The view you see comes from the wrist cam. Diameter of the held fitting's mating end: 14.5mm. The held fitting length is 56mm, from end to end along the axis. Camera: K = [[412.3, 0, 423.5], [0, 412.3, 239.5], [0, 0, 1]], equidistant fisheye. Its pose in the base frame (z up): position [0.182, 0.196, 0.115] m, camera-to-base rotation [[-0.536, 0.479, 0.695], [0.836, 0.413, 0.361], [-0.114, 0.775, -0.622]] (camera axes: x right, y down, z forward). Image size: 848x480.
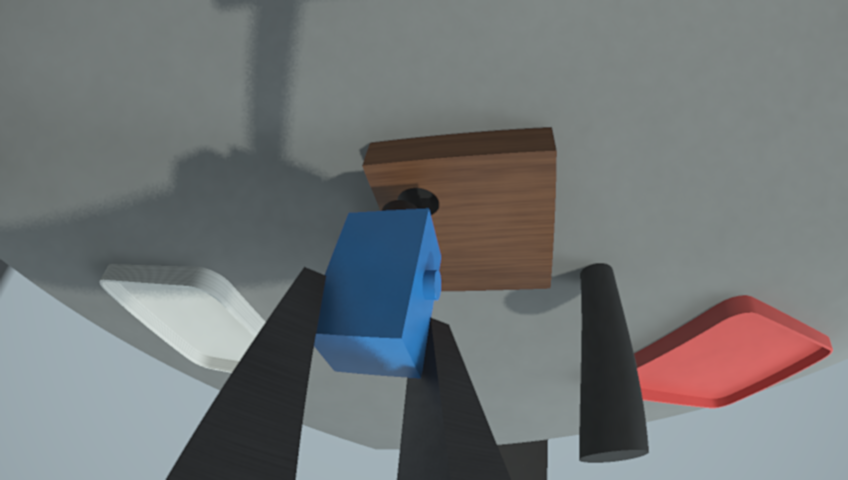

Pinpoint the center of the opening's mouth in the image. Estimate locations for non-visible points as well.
(418, 203)
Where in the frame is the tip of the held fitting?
(401, 214)
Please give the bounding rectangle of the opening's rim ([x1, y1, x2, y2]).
[397, 187, 439, 217]
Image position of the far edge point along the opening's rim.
(415, 217)
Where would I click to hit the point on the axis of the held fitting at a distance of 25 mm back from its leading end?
(386, 269)
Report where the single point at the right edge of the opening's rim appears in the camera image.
(439, 207)
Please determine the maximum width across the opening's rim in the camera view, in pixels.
43
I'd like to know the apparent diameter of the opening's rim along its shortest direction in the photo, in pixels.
29
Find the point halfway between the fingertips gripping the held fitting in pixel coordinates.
(371, 305)
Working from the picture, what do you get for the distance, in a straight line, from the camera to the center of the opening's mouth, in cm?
14.9 cm
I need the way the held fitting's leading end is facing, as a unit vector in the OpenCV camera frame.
[0.15, -0.73, 0.67]
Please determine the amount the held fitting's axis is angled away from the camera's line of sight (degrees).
45
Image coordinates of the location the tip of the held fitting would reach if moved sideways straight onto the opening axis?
(416, 215)
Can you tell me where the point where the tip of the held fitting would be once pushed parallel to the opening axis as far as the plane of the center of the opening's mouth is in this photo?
(404, 201)
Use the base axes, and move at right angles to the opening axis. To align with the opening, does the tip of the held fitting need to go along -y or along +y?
+y
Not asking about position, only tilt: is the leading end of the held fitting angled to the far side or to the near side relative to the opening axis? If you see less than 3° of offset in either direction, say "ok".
Far side
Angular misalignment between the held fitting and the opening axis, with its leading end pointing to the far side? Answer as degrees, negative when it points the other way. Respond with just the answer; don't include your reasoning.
4
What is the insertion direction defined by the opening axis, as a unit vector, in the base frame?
[0.00, 0.00, -1.00]
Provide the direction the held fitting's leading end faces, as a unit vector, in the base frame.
[0.04, 0.07, -1.00]
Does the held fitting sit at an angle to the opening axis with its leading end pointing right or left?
Right
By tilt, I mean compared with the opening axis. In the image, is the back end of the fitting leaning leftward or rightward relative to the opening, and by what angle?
Leftward, 3°
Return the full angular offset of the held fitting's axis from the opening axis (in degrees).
4
